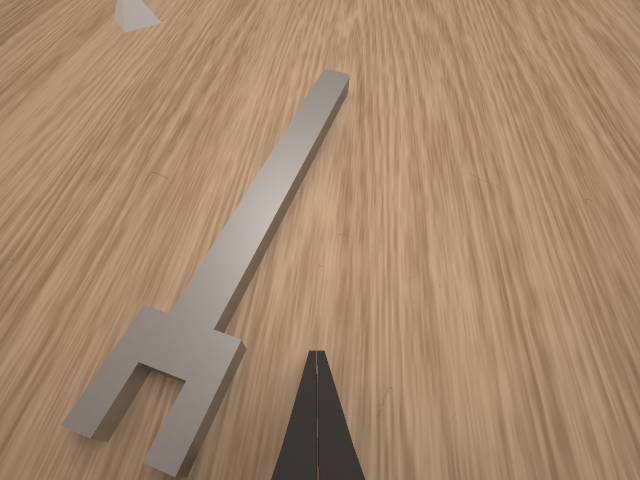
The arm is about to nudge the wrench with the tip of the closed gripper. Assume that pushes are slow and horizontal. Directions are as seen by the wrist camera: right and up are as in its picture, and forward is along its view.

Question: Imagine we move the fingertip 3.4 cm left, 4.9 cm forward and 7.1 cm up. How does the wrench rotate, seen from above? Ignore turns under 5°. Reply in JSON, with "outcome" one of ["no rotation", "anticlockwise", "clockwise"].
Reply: {"outcome": "no rotation"}
